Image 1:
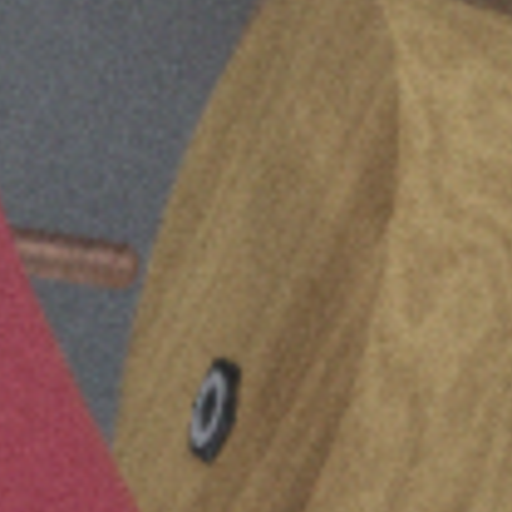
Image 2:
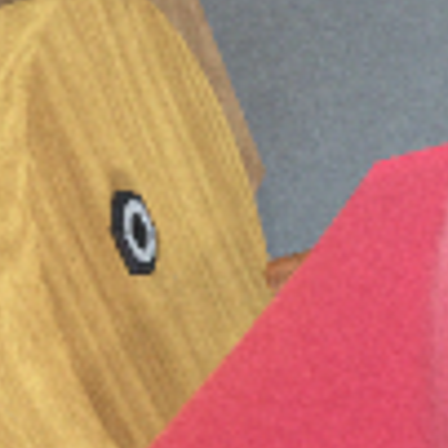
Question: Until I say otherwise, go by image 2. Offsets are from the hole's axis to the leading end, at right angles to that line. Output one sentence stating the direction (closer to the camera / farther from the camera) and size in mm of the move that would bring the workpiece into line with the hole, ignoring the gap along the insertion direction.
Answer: Move it 7.1 mm closer to the camera.
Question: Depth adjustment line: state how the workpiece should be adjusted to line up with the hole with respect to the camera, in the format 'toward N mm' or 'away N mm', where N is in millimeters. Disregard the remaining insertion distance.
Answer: toward 7.1 mm
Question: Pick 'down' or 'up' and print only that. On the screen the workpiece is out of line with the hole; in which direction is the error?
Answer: down
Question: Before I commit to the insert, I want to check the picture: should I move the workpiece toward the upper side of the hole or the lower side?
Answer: Move it toward the upper side in the picture.
